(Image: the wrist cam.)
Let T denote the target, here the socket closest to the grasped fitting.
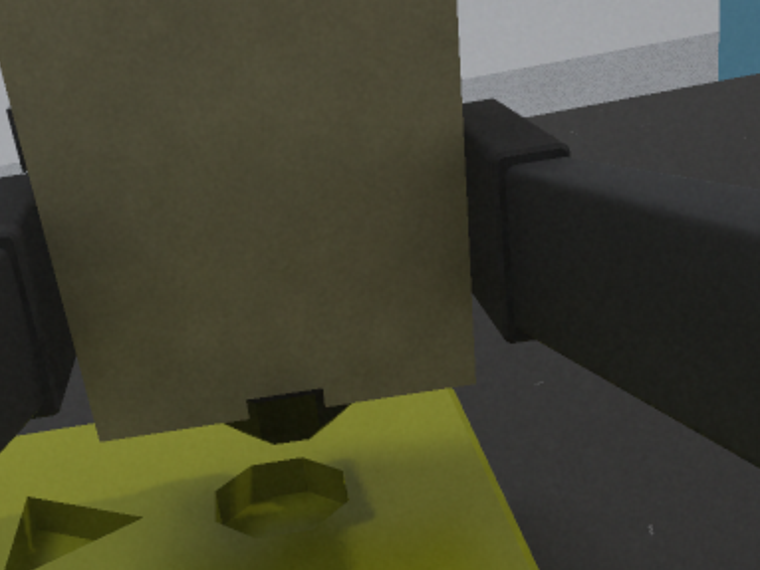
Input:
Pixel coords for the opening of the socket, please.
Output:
(280, 495)

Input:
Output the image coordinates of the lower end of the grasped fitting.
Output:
(288, 418)

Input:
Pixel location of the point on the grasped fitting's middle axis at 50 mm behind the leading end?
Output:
(233, 65)

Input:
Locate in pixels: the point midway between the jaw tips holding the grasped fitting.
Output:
(257, 218)

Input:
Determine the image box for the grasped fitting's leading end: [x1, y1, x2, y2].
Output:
[245, 394, 331, 443]

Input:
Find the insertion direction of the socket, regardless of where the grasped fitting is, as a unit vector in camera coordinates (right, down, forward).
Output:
[0.16, 0.90, 0.40]

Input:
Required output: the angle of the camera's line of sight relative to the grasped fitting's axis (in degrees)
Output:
57 deg

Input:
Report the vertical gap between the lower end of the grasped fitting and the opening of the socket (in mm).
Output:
10.6 mm

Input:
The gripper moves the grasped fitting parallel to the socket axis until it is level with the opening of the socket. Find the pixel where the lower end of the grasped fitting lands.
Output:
(299, 481)

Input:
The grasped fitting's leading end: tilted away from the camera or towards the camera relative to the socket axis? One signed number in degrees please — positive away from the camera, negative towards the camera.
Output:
4

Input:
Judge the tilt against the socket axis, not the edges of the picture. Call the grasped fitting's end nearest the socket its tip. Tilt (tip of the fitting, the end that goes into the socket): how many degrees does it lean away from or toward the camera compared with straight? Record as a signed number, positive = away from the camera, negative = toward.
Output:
4°

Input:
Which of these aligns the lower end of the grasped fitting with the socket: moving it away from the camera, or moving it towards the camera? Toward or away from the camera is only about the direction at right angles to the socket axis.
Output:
towards

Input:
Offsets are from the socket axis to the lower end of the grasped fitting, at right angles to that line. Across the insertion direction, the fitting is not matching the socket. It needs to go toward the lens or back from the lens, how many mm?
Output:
Toward the lens, 2.8 mm.

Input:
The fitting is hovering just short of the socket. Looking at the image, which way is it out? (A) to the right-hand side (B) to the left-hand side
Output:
A

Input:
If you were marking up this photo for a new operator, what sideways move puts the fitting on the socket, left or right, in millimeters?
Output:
Left, 3.0 mm

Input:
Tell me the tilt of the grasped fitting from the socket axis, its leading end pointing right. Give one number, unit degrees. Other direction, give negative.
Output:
-1

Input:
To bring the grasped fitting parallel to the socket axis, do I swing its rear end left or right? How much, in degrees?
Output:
left, 1 deg
